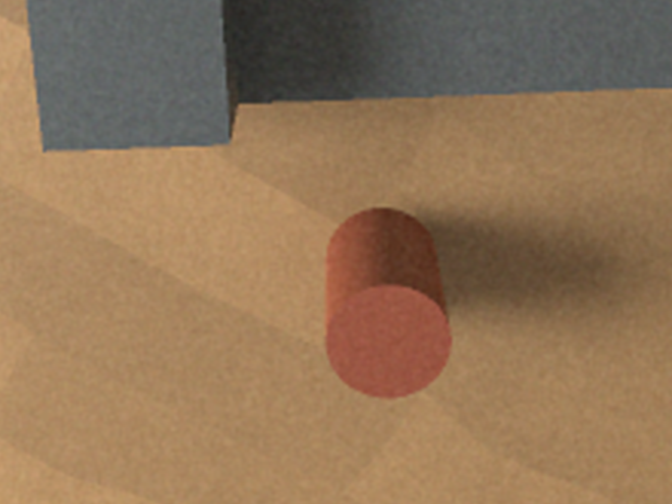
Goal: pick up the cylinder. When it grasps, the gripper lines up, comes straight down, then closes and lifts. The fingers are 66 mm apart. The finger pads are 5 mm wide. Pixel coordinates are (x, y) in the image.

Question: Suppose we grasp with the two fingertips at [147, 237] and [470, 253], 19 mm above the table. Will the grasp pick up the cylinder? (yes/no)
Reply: no
